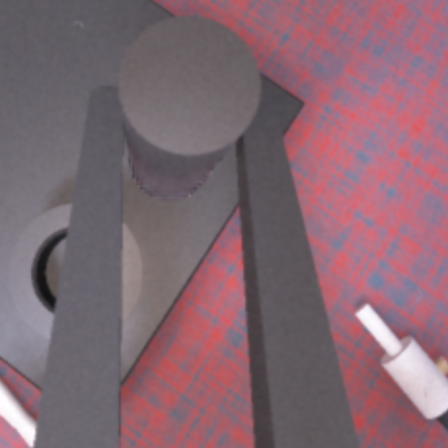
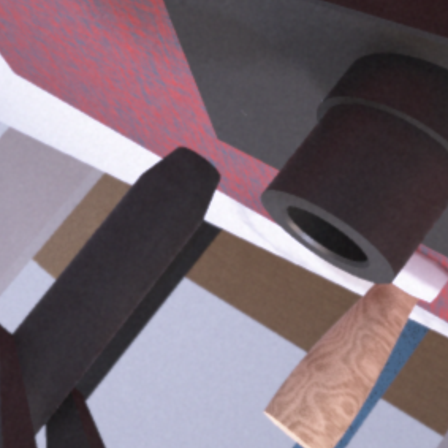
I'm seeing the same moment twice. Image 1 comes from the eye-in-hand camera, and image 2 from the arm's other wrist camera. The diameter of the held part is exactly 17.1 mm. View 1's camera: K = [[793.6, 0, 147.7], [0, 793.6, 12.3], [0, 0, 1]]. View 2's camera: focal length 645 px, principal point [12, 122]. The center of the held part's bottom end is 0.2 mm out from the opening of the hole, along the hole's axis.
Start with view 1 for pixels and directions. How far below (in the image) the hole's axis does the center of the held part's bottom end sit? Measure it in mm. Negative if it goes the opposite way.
-22.7
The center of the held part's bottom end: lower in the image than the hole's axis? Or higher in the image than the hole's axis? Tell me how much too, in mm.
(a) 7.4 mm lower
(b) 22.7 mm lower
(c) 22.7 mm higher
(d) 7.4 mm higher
c
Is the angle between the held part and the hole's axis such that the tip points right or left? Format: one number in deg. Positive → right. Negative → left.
1
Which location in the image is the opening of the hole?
[75, 272]
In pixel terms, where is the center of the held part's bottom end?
[167, 164]
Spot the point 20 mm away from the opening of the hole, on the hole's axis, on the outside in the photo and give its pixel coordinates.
[68, 273]
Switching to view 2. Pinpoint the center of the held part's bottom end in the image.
[198, 163]
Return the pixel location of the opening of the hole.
[323, 236]
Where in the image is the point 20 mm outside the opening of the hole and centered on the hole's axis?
[264, 314]
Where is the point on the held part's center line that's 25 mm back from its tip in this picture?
[131, 247]
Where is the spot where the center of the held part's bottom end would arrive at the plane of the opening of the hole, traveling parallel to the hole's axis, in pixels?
[199, 162]
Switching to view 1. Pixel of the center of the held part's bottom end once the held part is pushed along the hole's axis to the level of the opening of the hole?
[167, 164]
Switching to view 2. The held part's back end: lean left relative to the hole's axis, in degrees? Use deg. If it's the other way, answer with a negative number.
-1
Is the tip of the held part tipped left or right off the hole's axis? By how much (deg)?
1° left
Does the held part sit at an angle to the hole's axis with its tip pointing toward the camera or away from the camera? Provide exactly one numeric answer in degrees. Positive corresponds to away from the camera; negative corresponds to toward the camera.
0
